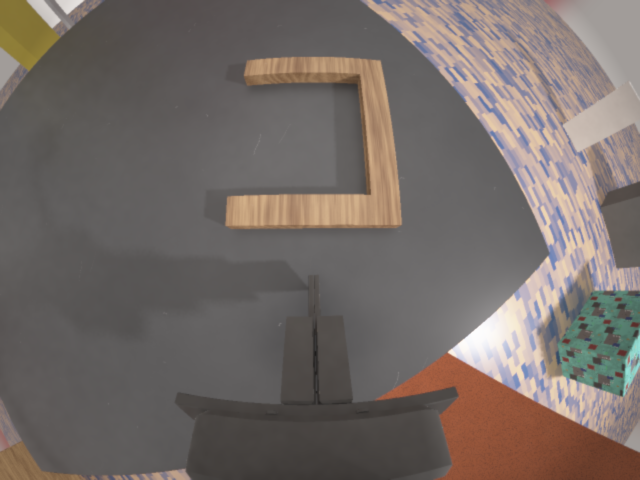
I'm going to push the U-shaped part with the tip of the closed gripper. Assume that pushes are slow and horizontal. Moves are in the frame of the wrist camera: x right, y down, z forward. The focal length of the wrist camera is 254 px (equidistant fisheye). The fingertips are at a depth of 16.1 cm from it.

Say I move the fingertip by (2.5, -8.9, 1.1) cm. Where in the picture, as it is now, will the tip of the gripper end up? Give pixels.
(349, 155)

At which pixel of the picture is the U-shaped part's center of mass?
(333, 129)

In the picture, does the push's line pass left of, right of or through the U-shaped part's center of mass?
Right of it

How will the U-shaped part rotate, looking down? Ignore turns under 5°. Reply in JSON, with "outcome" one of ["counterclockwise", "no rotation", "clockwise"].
{"outcome": "counterclockwise"}

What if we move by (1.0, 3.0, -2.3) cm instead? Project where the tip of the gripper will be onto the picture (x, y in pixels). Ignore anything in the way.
(330, 340)
